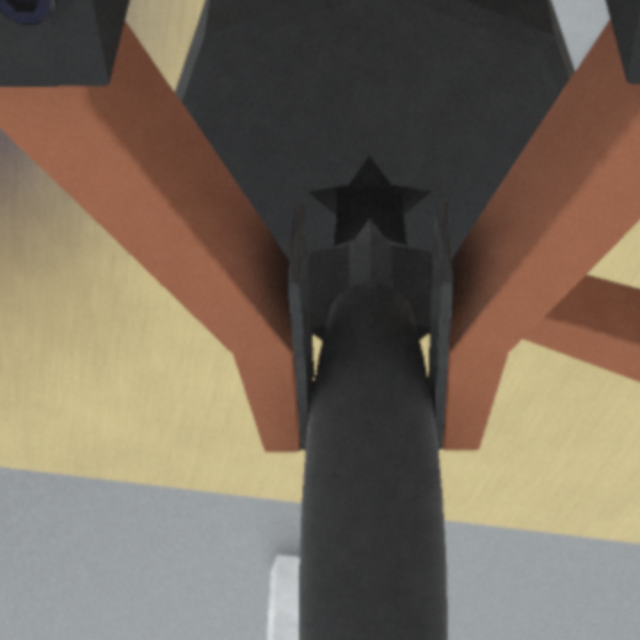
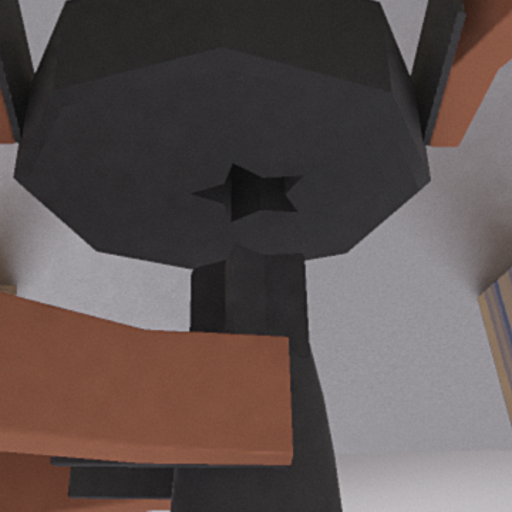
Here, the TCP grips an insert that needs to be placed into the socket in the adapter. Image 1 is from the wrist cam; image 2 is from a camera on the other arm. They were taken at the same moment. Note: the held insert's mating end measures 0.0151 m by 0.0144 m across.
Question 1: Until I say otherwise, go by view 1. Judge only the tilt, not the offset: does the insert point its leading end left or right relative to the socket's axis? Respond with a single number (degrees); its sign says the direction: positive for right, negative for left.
0
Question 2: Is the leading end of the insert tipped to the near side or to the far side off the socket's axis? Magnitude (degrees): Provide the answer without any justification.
0 degrees
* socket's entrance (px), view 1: (370, 207)
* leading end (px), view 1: (370, 265)
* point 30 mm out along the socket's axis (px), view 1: (371, 380)
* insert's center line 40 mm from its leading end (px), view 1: (372, 537)
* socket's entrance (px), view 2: (251, 194)
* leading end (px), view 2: (252, 268)
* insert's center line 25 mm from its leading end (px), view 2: (255, 470)
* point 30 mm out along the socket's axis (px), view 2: (254, 416)
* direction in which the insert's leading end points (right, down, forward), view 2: [0.01, -0.80, 0.60]
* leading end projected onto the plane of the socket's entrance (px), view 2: (251, 194)
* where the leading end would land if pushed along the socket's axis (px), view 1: (370, 207)
